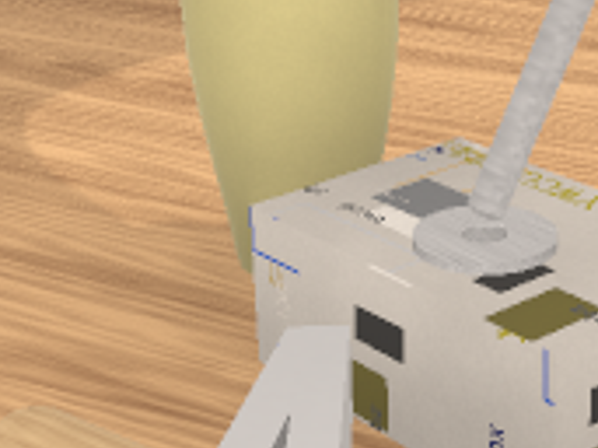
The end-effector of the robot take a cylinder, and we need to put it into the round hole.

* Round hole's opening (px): (485, 233)
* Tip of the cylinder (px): (483, 215)
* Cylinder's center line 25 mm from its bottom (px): (561, 28)
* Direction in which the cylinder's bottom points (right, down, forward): [-0.38, 0.91, 0.18]
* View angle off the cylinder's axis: 81.4 deg
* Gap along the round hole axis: 12 mm
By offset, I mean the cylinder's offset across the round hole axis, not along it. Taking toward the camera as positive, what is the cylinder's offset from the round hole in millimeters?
22 mm
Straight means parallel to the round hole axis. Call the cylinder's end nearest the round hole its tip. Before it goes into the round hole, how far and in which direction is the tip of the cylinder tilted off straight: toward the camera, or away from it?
13.9° toward the camera
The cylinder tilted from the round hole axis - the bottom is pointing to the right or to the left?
Left
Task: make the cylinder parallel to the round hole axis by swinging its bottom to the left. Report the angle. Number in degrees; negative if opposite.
-22.4
